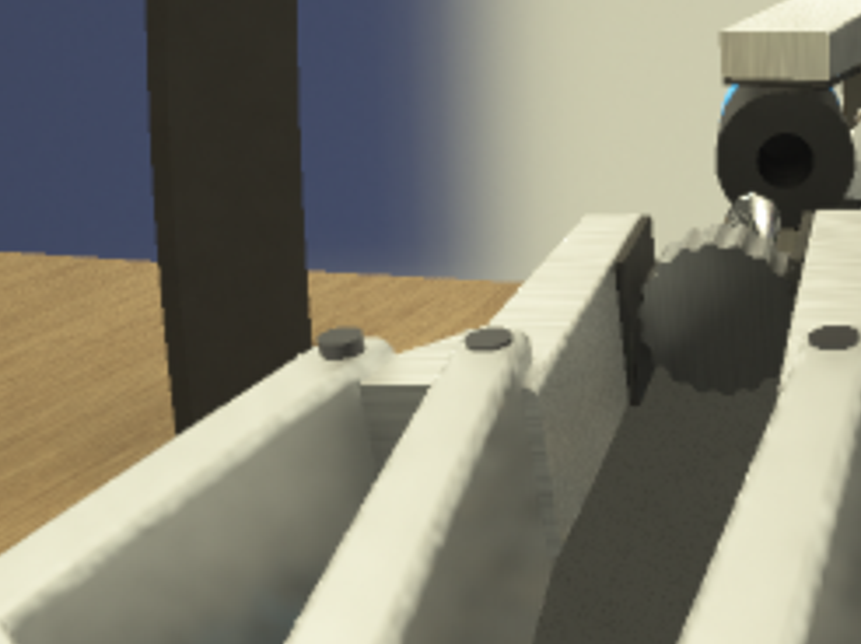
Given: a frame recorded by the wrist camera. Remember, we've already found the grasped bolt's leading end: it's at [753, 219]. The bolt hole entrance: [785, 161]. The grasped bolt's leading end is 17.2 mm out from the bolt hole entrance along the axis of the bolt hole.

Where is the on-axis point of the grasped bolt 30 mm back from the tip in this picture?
[726, 299]

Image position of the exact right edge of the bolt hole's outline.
[814, 160]

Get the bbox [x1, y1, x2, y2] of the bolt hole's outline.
[756, 133, 814, 188]

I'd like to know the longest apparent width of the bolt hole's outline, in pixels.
58 px

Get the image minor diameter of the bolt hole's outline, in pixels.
56 px

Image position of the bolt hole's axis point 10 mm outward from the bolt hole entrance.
[787, 176]

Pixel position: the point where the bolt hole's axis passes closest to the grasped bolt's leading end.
[788, 188]

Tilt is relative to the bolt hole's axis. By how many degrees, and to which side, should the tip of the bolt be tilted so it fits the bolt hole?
6° to the left

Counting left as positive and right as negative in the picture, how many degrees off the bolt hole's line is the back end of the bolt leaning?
6°

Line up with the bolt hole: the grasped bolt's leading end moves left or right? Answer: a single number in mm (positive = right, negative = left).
+4.9

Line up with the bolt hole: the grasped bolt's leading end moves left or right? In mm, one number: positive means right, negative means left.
+4.9

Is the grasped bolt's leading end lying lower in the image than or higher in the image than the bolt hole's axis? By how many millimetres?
lower, 4.5 mm

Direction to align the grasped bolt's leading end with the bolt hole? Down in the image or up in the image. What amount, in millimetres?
up, 4.5 mm

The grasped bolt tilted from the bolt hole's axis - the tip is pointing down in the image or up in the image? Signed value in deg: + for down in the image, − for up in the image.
-3
